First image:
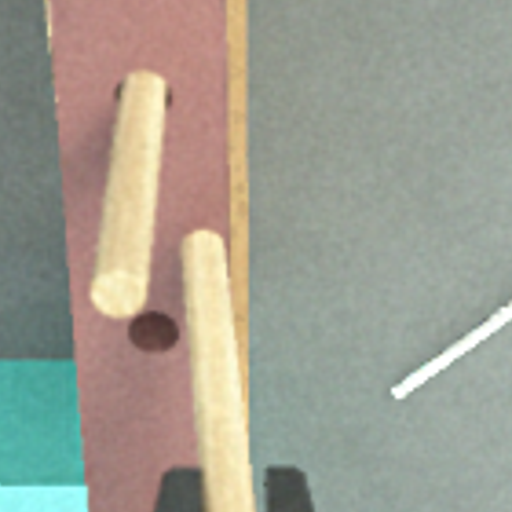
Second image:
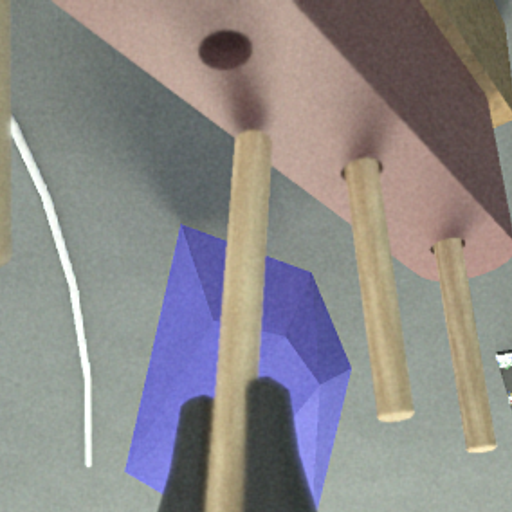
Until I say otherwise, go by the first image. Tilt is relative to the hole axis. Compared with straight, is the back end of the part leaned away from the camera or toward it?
Away from the camera
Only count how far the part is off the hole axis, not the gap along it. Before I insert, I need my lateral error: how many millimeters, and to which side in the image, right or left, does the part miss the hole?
5 mm, right
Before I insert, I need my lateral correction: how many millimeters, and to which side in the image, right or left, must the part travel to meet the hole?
5 mm, left
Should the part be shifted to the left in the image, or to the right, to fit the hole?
It should be shifted to the left.
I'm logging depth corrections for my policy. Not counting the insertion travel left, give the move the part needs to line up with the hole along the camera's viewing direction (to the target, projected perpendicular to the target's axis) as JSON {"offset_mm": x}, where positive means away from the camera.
{"offset_mm": 13}
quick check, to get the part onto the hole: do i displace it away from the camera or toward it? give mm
away from the camera, 13 mm
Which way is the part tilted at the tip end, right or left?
Left
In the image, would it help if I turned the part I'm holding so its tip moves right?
Yes
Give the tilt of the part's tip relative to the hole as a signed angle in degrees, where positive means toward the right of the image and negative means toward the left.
-6°
